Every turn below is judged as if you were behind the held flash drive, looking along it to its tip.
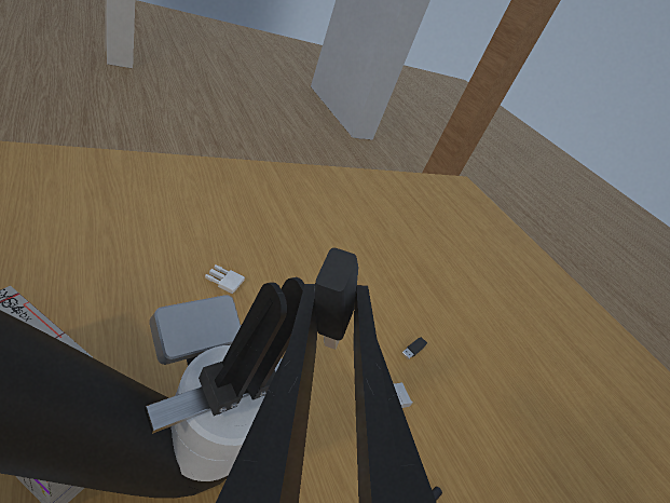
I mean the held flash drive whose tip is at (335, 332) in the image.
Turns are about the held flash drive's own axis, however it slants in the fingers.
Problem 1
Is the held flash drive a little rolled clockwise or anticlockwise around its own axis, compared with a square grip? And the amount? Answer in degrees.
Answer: clockwise, 19°
